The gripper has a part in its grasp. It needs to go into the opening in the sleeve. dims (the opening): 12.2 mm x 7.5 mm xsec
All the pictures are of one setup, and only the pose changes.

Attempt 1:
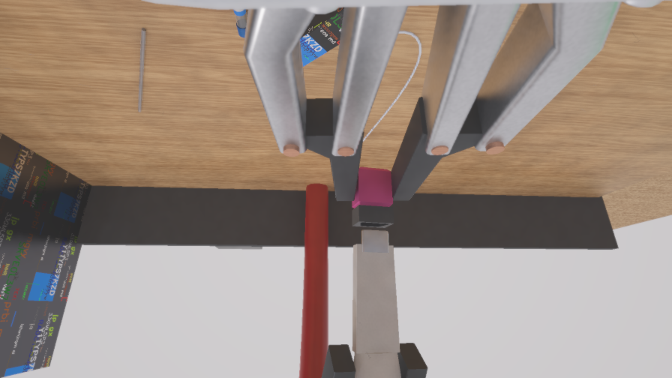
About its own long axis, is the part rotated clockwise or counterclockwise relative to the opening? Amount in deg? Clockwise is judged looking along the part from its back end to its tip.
0°
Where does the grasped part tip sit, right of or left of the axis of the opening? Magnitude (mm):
0.0 mm
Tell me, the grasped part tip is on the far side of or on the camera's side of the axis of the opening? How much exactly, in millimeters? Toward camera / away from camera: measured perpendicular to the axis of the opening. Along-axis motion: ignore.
0.0 mm
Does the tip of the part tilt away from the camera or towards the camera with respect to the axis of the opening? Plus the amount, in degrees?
0°
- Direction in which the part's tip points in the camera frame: [0.01, -0.95, 0.30]

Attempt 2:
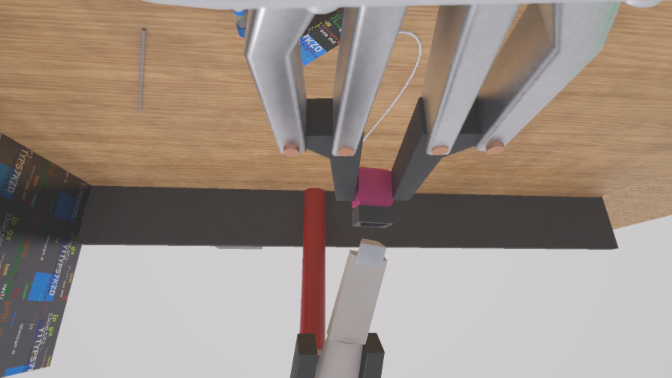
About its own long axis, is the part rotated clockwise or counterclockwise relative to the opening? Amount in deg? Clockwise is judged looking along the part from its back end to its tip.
1° counterclockwise
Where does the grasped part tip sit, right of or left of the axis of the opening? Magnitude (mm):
0.4 mm left
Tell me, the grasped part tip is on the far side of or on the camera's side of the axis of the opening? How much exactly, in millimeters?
2.4 mm to the far side
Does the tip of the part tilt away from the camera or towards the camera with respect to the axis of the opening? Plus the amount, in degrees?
25° towards
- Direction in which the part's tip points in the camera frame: [0.24, -0.96, -0.16]

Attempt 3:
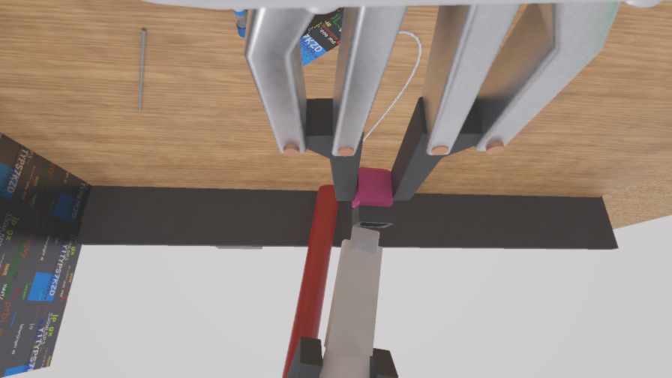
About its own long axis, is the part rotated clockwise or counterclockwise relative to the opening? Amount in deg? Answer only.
0°
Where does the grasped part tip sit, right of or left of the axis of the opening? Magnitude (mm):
3.5 mm left
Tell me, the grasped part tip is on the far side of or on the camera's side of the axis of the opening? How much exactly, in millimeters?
2.8 mm to the camera's side
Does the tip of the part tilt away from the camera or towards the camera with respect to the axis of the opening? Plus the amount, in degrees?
4° away
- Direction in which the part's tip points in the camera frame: [0.17, -0.93, 0.33]

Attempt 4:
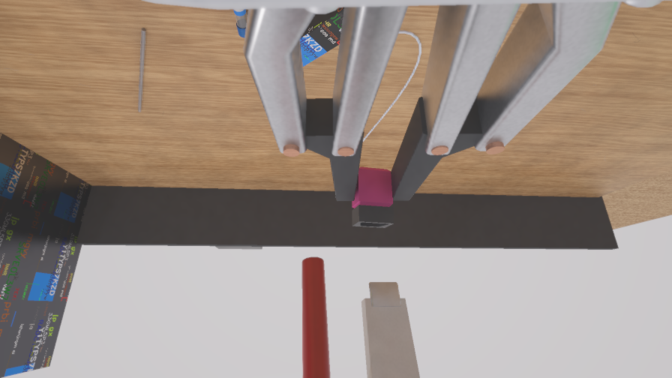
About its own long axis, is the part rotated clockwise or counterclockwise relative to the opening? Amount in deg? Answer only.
2° counterclockwise
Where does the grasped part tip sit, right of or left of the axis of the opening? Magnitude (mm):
2.6 mm right
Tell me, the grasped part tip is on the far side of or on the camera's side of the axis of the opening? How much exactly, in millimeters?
3.7 mm to the camera's side
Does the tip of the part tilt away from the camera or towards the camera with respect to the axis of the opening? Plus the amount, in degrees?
15° away
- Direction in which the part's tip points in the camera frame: [-0.05, -0.84, 0.55]

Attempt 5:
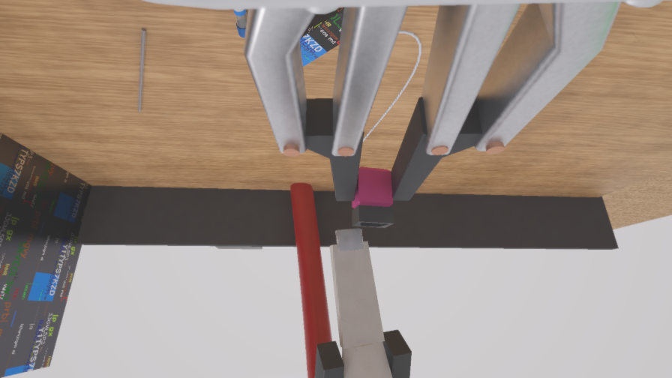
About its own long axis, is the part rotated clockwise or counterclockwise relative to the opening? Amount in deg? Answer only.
0°
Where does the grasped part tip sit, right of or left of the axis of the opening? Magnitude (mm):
10.9 mm left
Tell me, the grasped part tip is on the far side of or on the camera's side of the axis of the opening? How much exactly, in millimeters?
3.4 mm to the far side
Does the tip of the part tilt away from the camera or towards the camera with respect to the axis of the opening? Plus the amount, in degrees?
3° towards
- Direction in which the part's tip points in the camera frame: [-0.12, -0.96, 0.26]

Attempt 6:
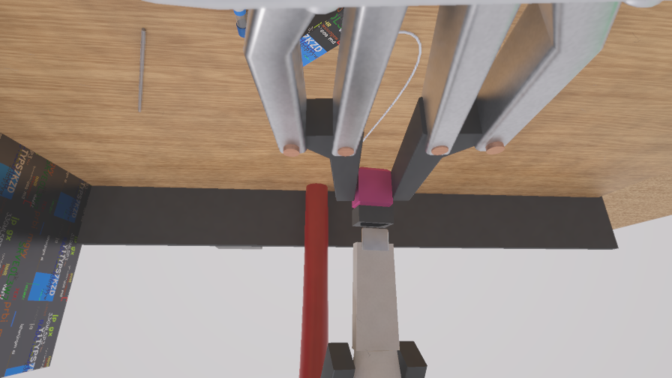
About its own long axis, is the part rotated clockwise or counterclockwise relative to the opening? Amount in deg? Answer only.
0°
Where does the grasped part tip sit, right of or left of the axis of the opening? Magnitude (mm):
0.0 mm
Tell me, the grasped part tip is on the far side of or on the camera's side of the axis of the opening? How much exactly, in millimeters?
0.0 mm
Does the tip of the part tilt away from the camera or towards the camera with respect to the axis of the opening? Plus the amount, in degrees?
0°
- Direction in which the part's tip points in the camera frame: [0.02, -0.95, 0.30]

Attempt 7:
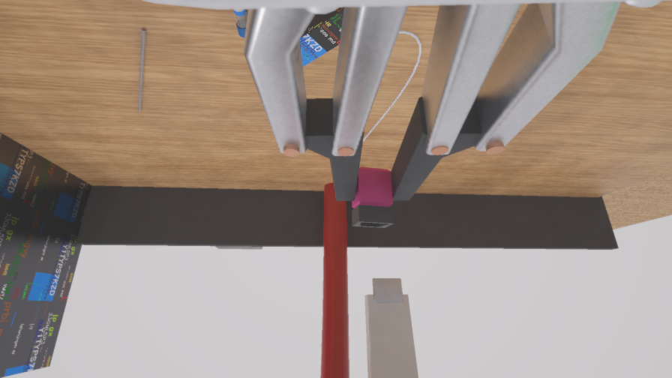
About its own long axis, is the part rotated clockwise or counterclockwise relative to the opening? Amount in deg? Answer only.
6° counterclockwise
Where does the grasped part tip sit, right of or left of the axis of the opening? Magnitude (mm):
4.2 mm right
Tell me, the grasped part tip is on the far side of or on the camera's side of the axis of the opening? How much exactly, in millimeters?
2.0 mm to the camera's side
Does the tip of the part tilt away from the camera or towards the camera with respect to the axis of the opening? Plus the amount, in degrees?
7° away
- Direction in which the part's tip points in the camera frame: [-0.01, -0.91, 0.41]

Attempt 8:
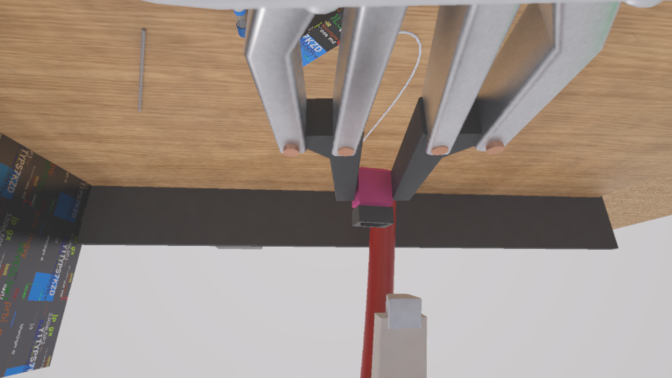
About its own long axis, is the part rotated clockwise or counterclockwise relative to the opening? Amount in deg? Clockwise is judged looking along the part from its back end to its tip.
2° clockwise
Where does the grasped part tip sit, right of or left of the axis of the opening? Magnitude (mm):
9.2 mm right
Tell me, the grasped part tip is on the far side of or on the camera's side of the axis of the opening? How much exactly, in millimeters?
23.0 mm to the camera's side
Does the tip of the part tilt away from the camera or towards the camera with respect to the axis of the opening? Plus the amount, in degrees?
12° towards
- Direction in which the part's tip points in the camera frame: [0.05, -0.99, 0.09]
